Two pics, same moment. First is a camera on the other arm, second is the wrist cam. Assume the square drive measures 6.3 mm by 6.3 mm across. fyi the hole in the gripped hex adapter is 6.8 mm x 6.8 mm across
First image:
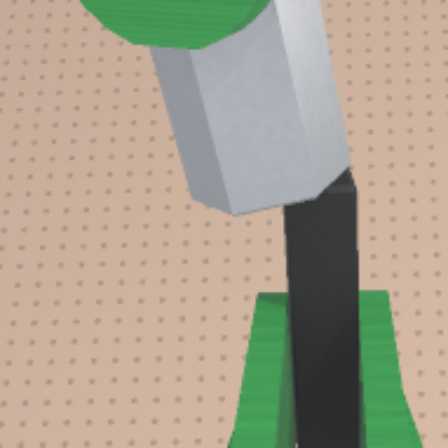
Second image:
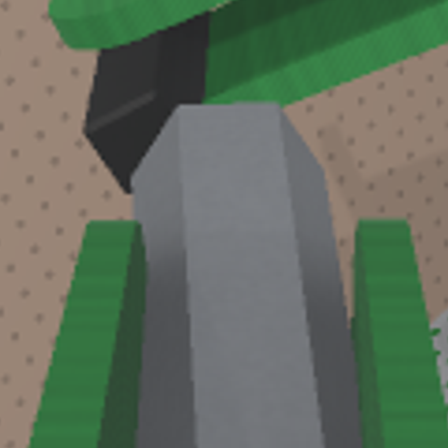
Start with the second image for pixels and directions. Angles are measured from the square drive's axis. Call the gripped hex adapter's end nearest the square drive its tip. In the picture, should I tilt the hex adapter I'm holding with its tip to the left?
No
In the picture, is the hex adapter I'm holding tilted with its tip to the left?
Yes
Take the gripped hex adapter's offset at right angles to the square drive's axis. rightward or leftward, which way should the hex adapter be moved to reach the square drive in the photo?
leftward
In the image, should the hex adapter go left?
Yes
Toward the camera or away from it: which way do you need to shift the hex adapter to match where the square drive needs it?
Toward
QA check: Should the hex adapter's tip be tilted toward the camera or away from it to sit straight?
The tip should be tilted 8° away from the camera.
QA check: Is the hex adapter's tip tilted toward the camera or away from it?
The tip is tilted 8° toward the camera.
